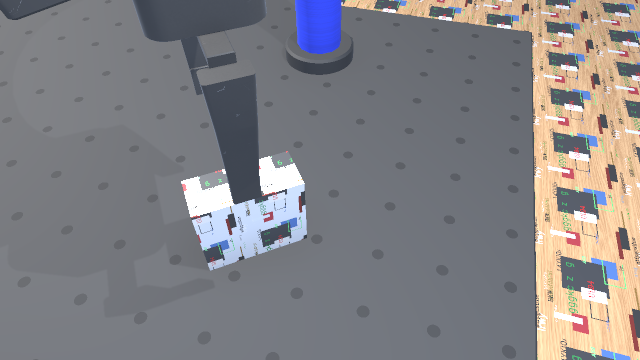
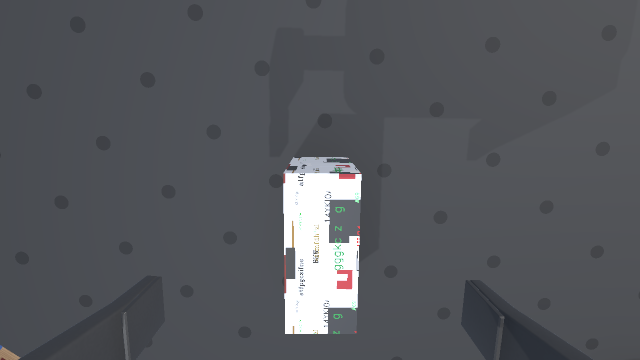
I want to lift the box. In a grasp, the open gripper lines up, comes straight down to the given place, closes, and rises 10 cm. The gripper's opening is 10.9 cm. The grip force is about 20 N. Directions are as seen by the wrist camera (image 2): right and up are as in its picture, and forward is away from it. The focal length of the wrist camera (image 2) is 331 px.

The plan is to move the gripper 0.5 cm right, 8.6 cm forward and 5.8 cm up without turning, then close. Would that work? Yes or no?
Yes

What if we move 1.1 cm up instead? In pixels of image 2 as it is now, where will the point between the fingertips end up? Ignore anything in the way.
(314, 269)

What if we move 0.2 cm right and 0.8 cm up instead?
(319, 279)

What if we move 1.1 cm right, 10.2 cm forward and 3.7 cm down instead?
(332, 300)

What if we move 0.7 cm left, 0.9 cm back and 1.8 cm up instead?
(294, 255)

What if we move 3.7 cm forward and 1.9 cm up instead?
(315, 232)

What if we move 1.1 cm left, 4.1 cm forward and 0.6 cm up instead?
(292, 256)

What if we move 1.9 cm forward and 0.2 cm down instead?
(314, 290)
